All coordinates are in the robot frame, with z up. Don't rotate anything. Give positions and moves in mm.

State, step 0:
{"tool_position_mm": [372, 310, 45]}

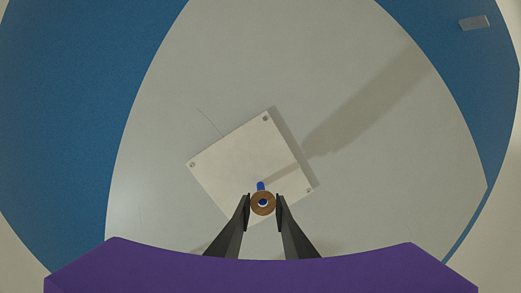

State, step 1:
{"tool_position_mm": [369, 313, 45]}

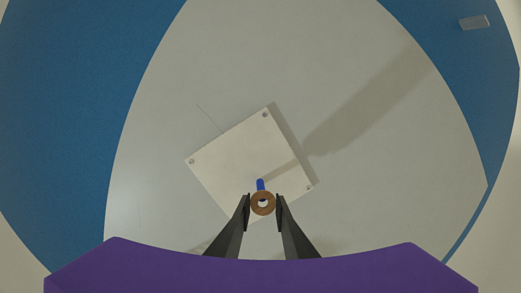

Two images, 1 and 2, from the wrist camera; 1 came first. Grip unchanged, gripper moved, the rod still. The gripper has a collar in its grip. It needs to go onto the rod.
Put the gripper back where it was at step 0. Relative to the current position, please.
[3, -3, 0]

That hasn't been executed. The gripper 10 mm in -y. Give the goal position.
[369, 303, 45]
